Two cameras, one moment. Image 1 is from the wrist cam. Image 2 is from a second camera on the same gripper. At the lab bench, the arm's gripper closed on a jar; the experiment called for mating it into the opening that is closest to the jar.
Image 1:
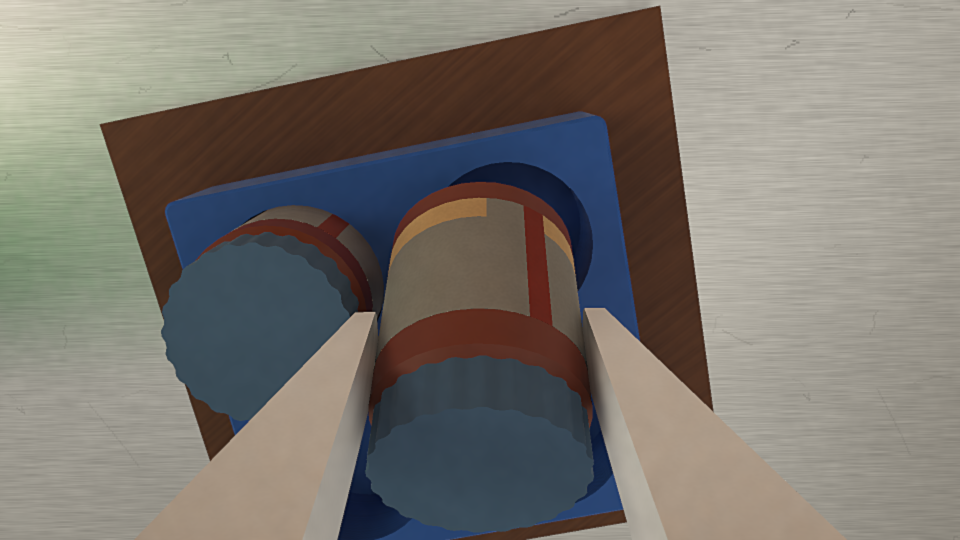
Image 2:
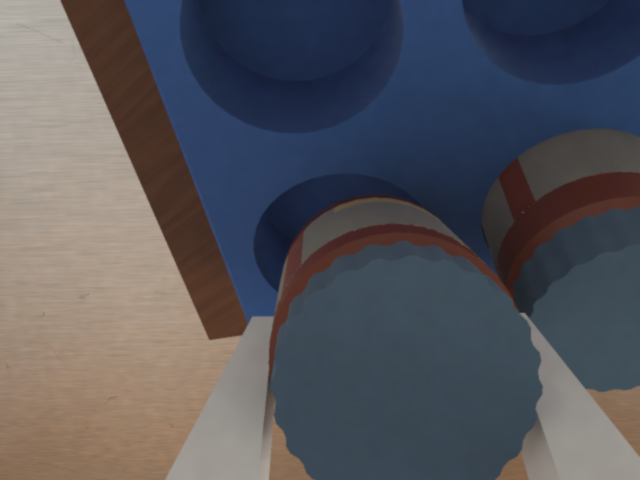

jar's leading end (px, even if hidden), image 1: (482, 250)
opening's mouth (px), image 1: (507, 247)
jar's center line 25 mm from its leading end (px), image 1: (481, 317)
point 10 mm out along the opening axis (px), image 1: (509, 255)
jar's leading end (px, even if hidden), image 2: (373, 284)
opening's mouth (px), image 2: (343, 248)
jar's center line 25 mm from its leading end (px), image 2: (382, 312)
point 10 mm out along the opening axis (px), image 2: (344, 273)
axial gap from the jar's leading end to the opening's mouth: 0.0122 m
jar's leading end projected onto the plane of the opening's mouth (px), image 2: (370, 254)
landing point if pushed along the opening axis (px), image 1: (482, 240)

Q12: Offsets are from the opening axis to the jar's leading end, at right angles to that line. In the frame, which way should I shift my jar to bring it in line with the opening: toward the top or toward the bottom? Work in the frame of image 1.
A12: bottom

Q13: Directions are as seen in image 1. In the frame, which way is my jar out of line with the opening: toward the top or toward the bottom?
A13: top

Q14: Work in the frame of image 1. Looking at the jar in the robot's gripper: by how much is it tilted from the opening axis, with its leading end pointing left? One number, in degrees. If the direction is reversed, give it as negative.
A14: 0

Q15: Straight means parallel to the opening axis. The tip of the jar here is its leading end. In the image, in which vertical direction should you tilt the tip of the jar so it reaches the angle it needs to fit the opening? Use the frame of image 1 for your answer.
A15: Down

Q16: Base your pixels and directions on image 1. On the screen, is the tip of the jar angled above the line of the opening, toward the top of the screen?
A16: Yes
